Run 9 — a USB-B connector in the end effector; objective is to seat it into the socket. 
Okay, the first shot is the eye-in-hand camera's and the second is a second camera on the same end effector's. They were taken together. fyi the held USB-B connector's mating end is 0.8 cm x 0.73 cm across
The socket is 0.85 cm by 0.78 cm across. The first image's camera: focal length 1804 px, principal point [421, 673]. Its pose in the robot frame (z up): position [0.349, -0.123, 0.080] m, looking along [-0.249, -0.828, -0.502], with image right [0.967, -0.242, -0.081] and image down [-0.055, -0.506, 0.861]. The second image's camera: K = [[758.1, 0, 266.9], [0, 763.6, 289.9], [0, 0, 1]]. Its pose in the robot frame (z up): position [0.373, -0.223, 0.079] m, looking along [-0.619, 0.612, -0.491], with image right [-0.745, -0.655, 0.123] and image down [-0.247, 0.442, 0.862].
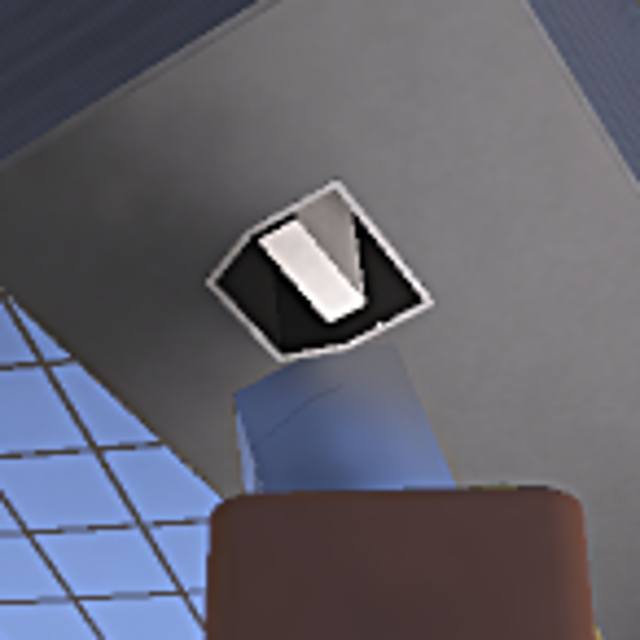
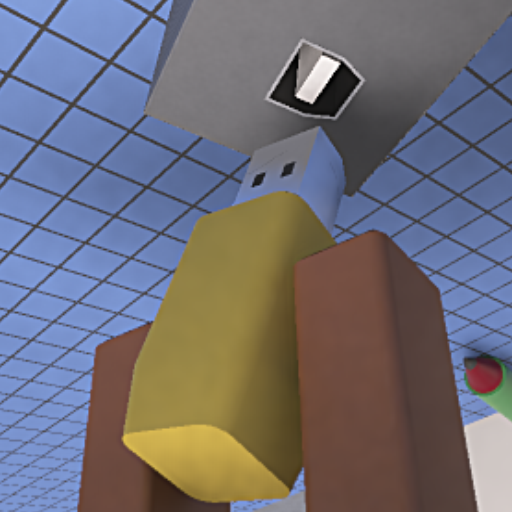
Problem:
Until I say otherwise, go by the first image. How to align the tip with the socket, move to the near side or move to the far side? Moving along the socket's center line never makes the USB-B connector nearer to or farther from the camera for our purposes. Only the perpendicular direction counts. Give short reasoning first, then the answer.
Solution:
The first image: tip at [318, 425], socket at [314, 283]
The second image: tip at [305, 163], socket at [316, 85]
Let g be the gap along the axis, d the offset away from the first image's camera, and s the offset to the right in the first image
s ≈ -0.6 mm
In the first image it looks 6.2 mm out along the axis: 0.66 g + 0.75 d = 6.2
In the second image it looks 7.8 mm out along the axis: 0.64 g - 0.47 d - 0.61 s = 7.8
Solving: g = 10.7 mm, d = -1.2 mm
=> Far side
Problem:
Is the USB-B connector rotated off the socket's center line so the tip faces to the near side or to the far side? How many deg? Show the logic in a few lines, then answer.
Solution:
Tip at [318, 425]
10 mm back along its center line: [371, 576]
If it were straight, that would be at [338, 598]
The difference has a component of 14.5 px to the near side
At about 15.5 px/mm, that's 14.5 / 15.5 = 0.9 mm
Its tail end leans asin(0.9 / 10) = 5° that way, so its tip points to the far side
=> Far side, 5°
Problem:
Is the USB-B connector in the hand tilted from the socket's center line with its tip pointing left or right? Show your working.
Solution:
Tip at [318, 425]
10 mm back along its center line: [371, 576]
If it were straight, that would be at [338, 598]
The difference has a component of 35.3 px right
At about 24.17 px/mm, that's 35.3 / 24.17 = 1.5 mm
Its tail end leans asin(1.5 / 10) = 9° that way, so its tip points left
=> Left
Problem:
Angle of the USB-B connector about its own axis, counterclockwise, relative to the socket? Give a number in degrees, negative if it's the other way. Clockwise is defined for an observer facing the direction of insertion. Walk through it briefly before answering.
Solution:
Across its tip, its midline runs from [238, 440] to [396, 410]
Matched to the socket, that would run from [252, 469] to [384, 380]
So it's rolled about 30° clockwise
=> -30
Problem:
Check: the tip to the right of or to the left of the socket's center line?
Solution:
Left
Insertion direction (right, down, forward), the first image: [-0.12, -0.79, 0.60]
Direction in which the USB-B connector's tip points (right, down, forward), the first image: [-0.26, -0.71, 0.66]
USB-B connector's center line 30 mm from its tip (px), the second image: [223, 412]
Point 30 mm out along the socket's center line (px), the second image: [300, 312]
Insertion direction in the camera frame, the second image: [0.09, -0.81, 0.58]
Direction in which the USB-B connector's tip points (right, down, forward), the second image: [0.25, -0.75, 0.61]
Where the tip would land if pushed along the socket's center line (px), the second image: [311, 93]
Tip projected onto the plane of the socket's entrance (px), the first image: [299, 266]
